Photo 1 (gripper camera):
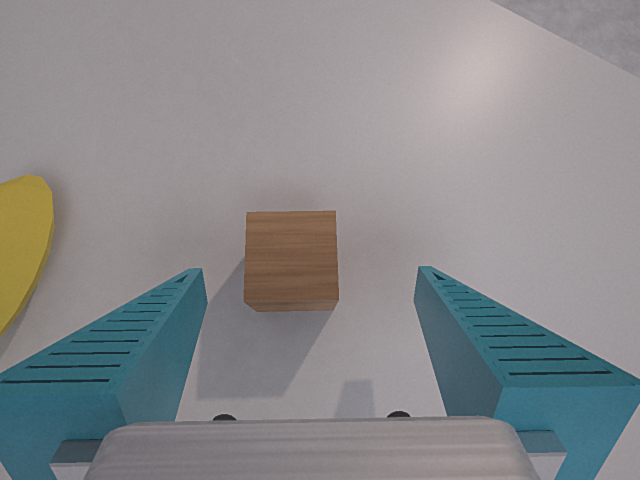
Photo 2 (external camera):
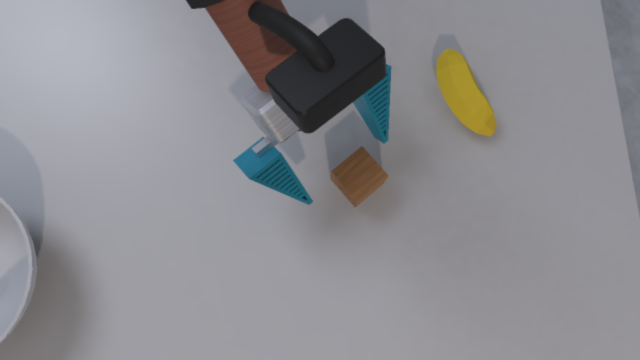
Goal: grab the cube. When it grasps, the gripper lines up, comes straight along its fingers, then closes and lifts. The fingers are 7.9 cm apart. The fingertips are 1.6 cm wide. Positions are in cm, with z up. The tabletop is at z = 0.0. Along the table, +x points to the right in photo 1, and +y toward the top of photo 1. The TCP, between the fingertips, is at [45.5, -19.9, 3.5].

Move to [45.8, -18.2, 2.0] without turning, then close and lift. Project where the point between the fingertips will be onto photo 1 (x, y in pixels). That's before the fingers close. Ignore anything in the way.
[317, 249]

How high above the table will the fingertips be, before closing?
2.0 cm

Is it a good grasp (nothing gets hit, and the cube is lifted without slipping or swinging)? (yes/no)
yes
